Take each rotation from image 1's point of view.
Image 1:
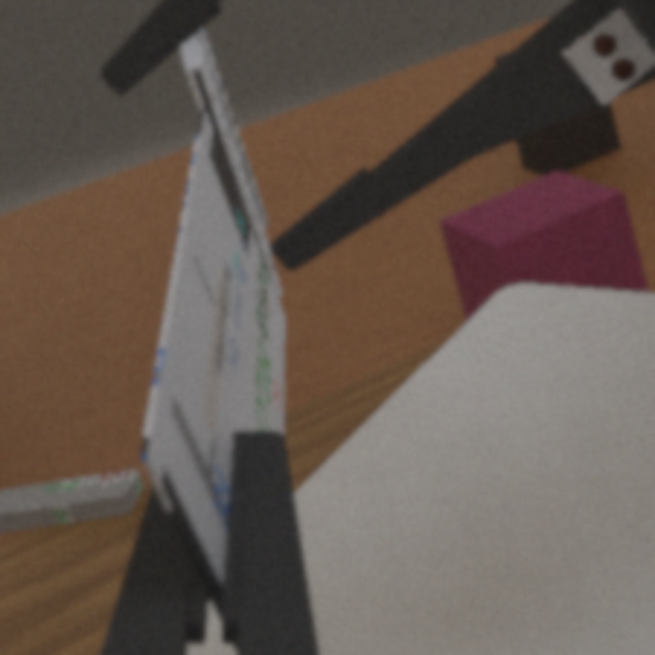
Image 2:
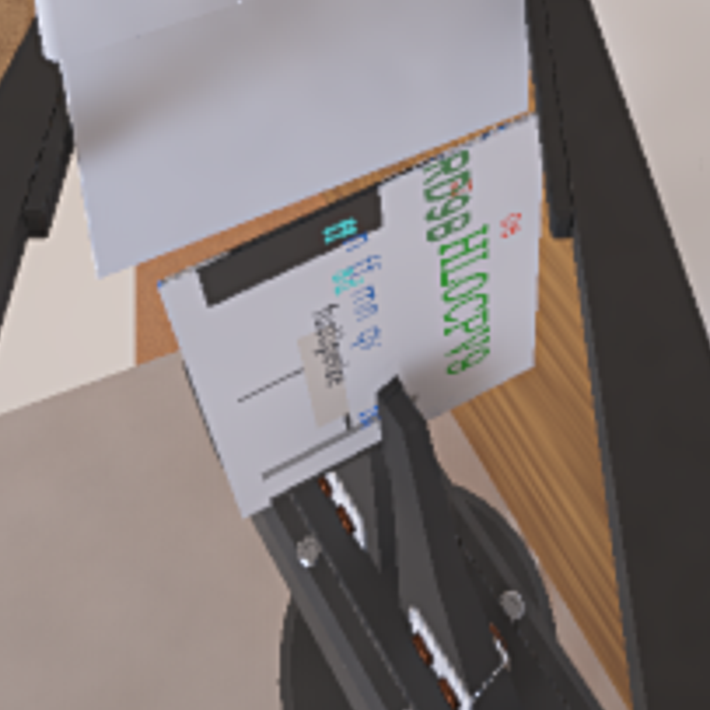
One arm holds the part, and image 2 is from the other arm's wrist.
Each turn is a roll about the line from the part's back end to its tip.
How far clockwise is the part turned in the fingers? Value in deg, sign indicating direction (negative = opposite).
-16
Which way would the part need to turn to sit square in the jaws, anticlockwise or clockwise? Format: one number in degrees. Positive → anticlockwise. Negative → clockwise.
-16
